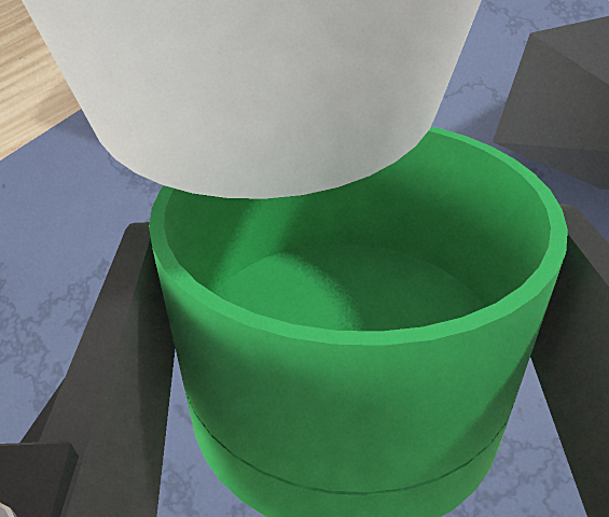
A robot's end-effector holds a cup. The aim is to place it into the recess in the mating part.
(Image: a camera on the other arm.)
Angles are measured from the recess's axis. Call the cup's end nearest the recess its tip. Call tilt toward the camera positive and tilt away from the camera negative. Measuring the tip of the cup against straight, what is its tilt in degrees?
-10°
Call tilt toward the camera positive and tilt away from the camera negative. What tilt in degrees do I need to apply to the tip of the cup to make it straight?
+10°
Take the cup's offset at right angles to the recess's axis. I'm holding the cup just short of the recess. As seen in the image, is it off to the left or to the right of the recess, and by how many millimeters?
To the left, 12.6 mm
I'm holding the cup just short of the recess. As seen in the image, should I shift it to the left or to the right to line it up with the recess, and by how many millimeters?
To the right, 12.6 mm
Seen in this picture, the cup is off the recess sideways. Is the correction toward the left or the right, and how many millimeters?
Toward the right, 12.6 mm
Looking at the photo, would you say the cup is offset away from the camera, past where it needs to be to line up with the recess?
Yes
